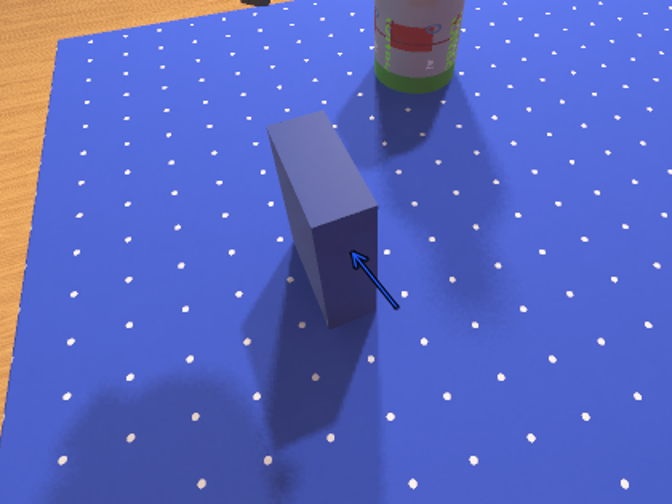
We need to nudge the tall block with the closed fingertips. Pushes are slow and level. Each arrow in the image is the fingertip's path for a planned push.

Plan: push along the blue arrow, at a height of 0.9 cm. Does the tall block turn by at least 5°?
No
